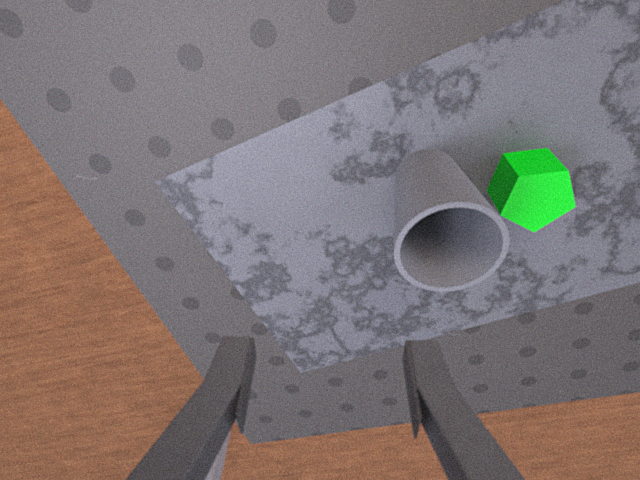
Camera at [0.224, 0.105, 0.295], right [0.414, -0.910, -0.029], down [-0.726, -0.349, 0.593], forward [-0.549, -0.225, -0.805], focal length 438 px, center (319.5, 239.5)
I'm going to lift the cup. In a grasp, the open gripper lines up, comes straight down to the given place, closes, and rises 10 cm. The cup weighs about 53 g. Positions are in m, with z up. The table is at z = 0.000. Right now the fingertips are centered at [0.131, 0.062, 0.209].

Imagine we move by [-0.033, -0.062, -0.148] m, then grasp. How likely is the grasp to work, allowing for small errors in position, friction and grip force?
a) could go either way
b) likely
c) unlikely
b

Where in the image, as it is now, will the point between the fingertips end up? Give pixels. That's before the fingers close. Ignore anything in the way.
[397, 225]

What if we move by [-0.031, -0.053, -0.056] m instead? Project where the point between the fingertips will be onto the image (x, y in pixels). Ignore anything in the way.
[405, 326]

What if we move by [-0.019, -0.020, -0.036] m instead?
[355, 319]

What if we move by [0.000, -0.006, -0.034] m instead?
[344, 279]
